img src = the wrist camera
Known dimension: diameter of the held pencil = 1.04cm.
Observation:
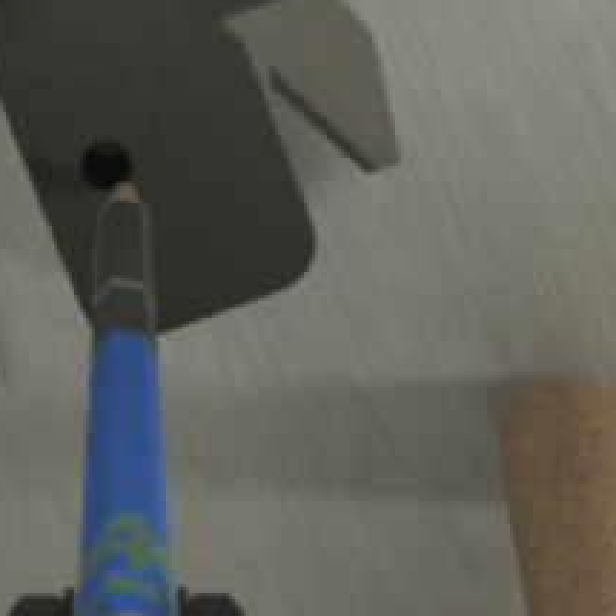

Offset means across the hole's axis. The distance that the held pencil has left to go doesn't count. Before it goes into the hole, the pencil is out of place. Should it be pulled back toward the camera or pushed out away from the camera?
Pulled back

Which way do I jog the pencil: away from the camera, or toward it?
toward

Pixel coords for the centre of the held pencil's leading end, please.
(123, 181)

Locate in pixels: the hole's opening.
(106, 166)

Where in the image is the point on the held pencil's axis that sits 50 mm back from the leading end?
(124, 285)

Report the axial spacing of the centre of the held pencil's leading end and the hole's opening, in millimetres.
0.2 mm

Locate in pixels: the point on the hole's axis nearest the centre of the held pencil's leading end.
(106, 166)

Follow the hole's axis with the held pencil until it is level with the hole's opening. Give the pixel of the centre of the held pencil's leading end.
(123, 180)

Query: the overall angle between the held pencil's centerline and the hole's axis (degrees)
0 degrees
